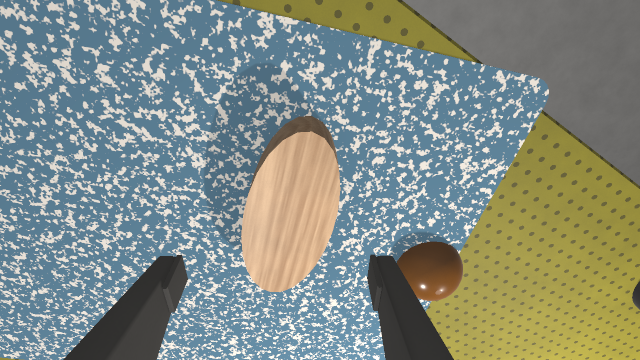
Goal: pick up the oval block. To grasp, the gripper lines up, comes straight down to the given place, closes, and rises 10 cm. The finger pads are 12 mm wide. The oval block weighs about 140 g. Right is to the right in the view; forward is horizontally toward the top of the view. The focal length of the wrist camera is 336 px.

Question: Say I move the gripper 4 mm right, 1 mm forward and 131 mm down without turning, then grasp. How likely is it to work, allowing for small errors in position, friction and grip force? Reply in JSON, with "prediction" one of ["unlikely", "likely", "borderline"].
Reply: {"prediction": "borderline"}
